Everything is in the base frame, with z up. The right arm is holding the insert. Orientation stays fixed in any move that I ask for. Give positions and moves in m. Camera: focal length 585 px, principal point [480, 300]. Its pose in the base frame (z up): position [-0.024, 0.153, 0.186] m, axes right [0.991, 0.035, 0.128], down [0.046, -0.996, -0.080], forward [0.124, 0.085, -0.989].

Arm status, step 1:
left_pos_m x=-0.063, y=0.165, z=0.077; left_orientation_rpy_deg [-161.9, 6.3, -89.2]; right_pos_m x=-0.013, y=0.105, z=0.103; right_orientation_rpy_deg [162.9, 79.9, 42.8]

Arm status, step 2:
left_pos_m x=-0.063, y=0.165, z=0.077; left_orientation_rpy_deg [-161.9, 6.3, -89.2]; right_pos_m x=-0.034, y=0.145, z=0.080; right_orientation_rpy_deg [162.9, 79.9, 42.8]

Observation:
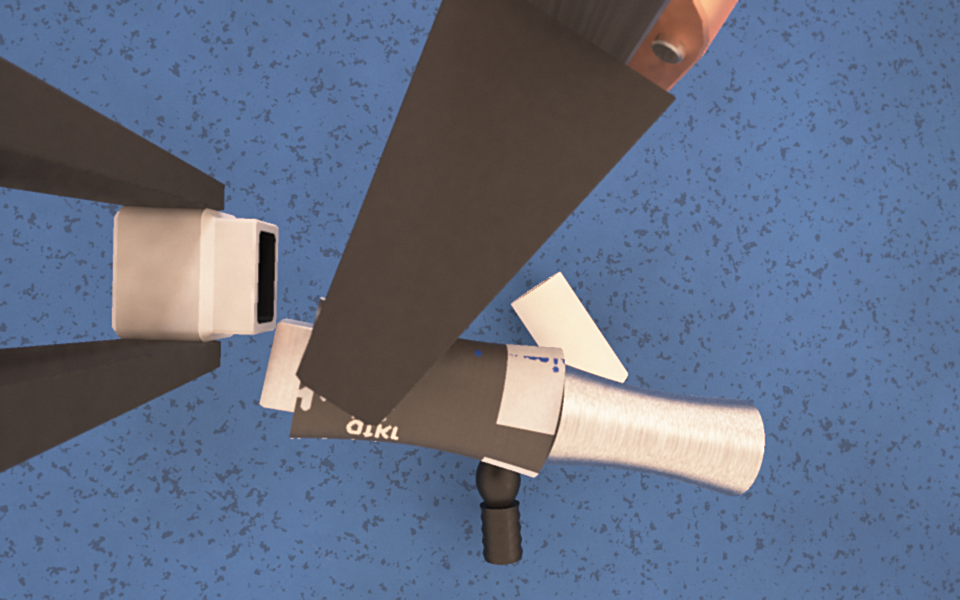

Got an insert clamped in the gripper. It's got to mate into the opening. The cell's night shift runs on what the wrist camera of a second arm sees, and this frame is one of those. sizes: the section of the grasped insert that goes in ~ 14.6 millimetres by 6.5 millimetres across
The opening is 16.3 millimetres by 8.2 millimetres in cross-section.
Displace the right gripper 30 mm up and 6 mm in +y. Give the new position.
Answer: x=-0.034, y=0.151, z=0.110
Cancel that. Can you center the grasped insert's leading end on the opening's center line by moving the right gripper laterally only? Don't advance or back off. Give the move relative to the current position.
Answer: x=0.000, y=0.015, z=-0.004
